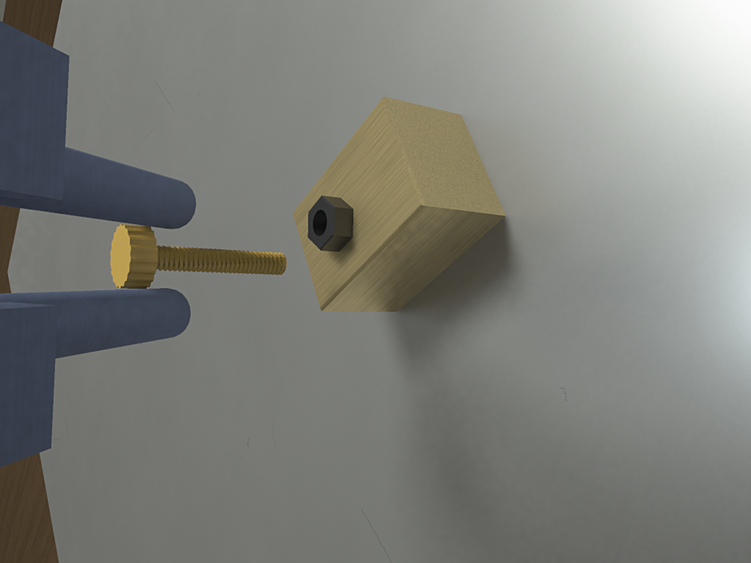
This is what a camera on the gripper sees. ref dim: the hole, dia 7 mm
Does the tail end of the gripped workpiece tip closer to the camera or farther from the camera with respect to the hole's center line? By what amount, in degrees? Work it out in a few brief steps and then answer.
Tip at (281, 263)
30 mm back along its center line: (168, 258)
If it were straight, that would be at (168, 258)
The difference has a component of 0.2 px closer to the camera
At about 1.59 px/mm, that's 0.2 / 1.59 = 0.1 mm
Its tail end leans asin(0.1 / 30) = 0° that way
Answer: 0°
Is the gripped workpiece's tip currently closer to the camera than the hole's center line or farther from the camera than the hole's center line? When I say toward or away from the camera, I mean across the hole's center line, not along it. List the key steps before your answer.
Tip at (281, 263), hole at (319, 222)
Gap along the axis ≈ 8.6 mm
Pushed straight in, it lands at (310, 265)
Its miss has a component of 6.7 px farther from the camera
Scale that way ≈ 2.02 px/mm
Offset = 6.7 / 2.02 = 3.3 mm
Answer: Farther
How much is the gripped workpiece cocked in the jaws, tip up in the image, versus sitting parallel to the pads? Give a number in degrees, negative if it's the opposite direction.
0
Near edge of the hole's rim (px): (327, 223)
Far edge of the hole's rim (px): (312, 222)
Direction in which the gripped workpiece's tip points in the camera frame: [0.80, 0.03, 0.60]
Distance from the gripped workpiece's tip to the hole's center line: 11.8 mm
